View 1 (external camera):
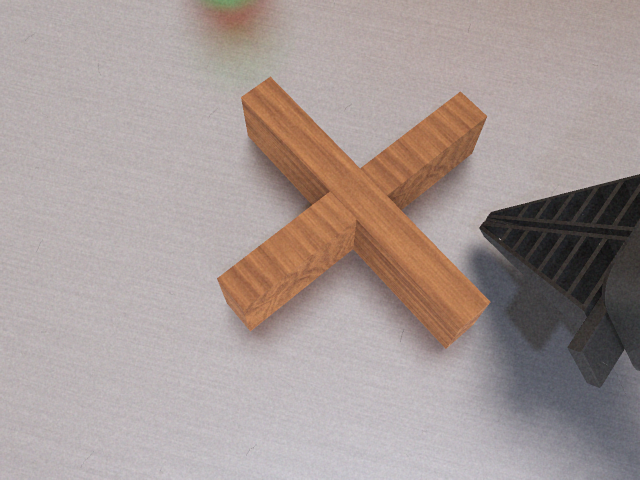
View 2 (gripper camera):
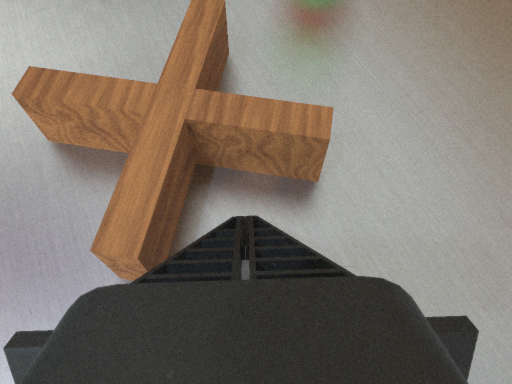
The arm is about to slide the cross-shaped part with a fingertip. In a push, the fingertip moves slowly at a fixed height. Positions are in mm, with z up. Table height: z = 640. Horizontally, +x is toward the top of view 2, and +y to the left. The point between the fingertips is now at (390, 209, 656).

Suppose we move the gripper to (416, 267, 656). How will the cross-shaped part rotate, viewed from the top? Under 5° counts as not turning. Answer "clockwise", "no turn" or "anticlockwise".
clockwise

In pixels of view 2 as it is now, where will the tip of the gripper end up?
(113, 169)

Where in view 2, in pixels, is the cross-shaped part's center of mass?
(177, 125)
